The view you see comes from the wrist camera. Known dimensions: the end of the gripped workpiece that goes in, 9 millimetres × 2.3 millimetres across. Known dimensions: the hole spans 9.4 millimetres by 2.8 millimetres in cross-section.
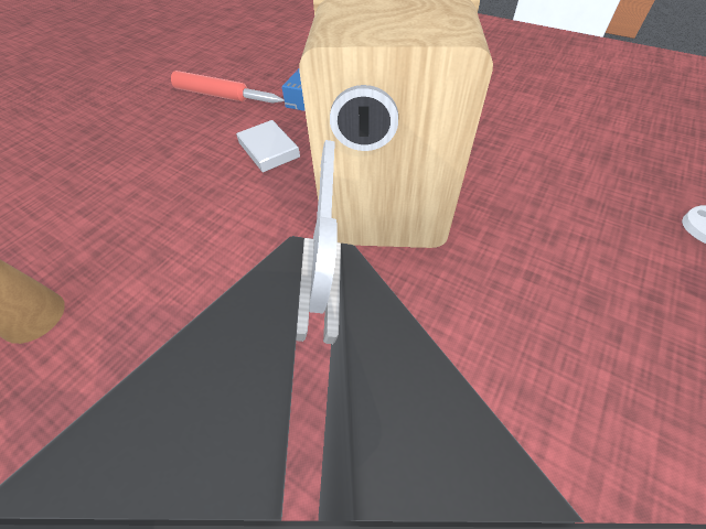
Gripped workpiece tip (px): [327, 147]
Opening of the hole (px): [363, 122]
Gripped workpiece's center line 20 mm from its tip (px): [324, 200]
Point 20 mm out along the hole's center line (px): [359, 168]
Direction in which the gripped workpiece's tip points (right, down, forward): [0.00, -0.81, 0.59]
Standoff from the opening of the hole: 10.3 mm
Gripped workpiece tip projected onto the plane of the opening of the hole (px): [331, 125]
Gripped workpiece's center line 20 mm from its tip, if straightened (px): [318, 200]
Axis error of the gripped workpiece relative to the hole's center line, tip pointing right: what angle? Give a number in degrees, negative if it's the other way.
-4
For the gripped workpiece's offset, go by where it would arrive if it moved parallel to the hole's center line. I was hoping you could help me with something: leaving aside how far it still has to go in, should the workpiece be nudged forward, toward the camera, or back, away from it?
forward
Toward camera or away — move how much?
2.6 mm toward the camera.
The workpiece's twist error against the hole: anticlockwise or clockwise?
The twist error is clockwise.
